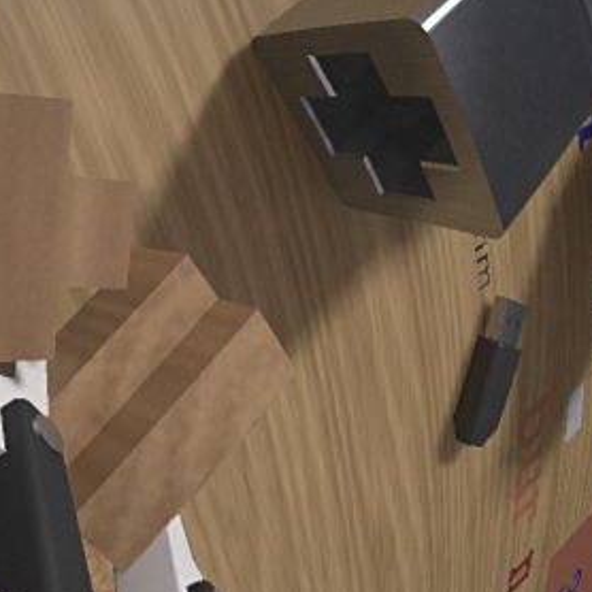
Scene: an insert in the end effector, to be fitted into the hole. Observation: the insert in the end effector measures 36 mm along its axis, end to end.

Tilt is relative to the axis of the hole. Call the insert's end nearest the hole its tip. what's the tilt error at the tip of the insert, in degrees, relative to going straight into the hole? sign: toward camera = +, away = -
-4.0°
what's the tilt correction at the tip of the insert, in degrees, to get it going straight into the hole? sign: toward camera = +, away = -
+4.0°
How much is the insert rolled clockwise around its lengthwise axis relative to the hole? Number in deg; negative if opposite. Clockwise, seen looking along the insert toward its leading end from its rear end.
0.0
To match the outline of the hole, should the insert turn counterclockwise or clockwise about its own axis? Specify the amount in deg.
0.0°
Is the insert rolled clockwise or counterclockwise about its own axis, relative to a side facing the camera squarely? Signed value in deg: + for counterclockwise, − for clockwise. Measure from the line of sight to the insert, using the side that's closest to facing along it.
-34.9
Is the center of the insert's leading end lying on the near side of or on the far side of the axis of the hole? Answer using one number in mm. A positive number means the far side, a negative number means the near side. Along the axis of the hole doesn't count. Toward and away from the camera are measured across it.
1
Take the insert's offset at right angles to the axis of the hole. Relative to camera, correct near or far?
Near
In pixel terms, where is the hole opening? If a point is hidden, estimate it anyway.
(375, 129)
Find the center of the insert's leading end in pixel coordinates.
(212, 321)
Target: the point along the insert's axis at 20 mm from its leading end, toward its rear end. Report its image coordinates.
(123, 421)
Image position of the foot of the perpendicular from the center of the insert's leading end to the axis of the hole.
(201, 305)
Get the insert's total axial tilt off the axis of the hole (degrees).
4.8
